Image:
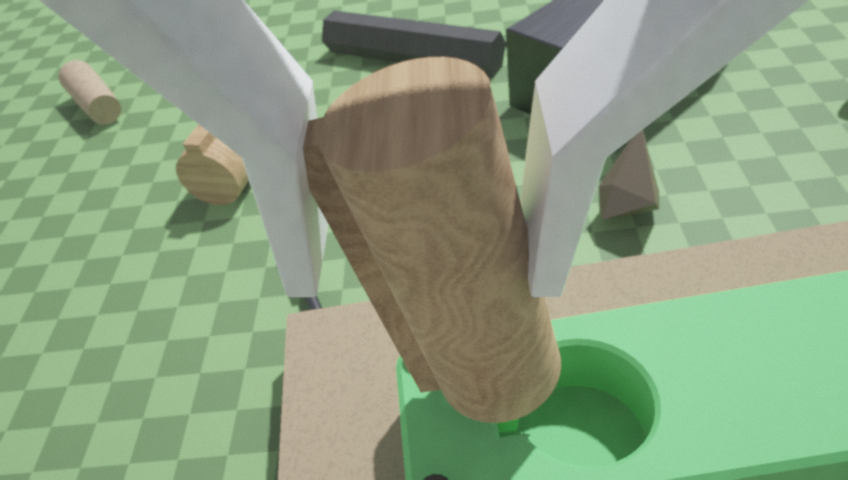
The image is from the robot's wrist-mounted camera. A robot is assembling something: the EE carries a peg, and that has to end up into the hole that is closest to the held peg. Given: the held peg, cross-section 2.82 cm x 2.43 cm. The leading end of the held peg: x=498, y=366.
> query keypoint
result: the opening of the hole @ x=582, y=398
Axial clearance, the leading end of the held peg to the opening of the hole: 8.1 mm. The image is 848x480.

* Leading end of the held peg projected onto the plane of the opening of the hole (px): x=500, y=389
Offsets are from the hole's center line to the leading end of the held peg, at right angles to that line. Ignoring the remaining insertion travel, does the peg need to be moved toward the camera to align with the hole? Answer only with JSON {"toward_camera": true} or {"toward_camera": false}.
{"toward_camera": true}
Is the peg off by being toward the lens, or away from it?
Away from the lens, 1.8 mm.
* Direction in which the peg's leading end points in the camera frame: [0.28, 0.67, 0.68]
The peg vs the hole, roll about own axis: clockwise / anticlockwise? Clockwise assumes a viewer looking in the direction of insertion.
Clockwise
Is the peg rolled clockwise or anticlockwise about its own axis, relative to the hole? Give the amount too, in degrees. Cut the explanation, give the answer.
6° clockwise
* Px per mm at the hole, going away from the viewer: 4.4
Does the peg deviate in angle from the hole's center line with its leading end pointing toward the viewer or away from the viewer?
Away
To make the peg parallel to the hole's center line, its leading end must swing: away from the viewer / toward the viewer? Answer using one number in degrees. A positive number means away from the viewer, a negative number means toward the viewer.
-2
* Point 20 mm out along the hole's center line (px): x=586, y=338
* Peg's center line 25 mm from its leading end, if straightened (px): x=490, y=282
